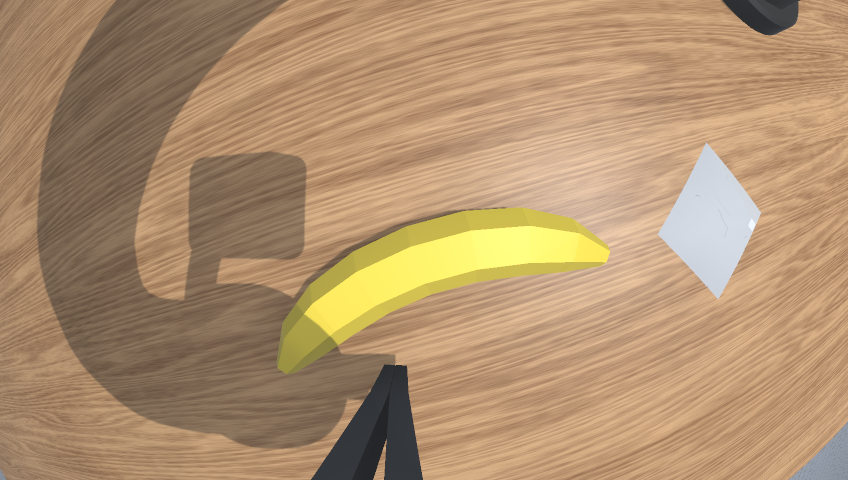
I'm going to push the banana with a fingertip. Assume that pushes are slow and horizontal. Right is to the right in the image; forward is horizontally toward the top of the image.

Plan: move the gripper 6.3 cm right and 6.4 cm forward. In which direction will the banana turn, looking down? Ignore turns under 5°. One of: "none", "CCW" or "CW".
CCW

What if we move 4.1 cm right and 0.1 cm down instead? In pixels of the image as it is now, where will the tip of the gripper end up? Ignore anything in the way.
(493, 380)

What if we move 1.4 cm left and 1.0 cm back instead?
(362, 401)
